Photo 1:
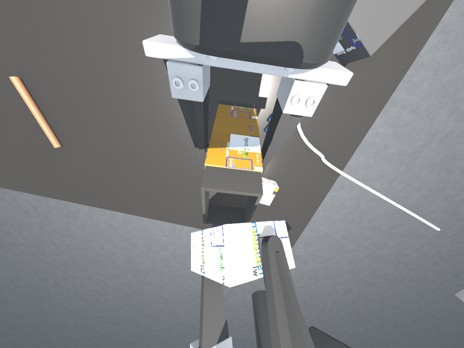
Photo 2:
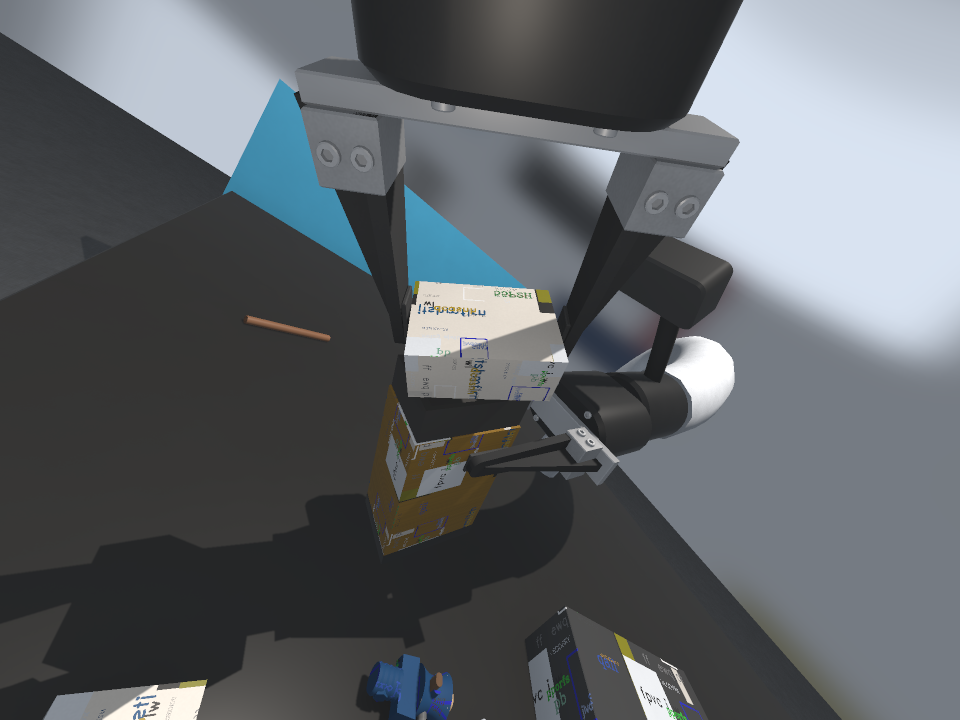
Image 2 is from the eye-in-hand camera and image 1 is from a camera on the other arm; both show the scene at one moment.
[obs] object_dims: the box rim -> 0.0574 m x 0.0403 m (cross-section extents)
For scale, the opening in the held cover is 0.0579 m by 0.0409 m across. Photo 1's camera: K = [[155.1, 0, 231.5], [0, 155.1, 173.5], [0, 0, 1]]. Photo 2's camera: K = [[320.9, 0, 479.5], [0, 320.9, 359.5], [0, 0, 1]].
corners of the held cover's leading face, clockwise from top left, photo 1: (190,232), (224,224), (284,219), (236,228)
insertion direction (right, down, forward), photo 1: [0.06, -0.76, 0.65]
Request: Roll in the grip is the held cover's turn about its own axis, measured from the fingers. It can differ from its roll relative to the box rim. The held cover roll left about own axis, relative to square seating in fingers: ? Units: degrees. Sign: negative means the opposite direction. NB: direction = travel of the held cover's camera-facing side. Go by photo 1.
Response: 5.6
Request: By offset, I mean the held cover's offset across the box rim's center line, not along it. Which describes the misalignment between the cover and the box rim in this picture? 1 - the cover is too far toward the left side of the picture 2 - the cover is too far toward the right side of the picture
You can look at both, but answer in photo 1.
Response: 2
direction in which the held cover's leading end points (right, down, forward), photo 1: [-0.11, -0.92, 0.37]
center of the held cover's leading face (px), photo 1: (232,227)
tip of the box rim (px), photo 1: (228,211)
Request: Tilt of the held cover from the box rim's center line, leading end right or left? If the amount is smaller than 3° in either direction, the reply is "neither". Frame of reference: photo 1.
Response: left
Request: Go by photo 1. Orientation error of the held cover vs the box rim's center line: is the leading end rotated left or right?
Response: left
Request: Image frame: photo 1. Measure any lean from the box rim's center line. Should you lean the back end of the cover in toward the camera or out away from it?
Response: toward
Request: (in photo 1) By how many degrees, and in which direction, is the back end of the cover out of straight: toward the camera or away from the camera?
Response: 18.6°, away from the camera
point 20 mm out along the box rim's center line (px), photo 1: (226,237)
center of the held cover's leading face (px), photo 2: (478,360)
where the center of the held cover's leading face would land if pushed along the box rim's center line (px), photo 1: (233,211)
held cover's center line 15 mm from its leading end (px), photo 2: (482,338)
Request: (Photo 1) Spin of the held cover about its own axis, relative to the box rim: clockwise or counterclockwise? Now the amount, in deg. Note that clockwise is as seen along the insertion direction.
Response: 22.6° clockwise
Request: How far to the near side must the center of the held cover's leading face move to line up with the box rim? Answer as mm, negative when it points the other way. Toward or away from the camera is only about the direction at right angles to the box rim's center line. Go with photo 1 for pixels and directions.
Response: -0.7
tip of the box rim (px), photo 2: (465,376)
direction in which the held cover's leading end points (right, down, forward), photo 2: [-0.11, 0.65, 0.75]
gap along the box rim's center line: 12.5 mm
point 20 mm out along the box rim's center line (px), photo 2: (477,342)
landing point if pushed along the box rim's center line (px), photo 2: (471,381)
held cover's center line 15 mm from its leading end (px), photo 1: (234,249)
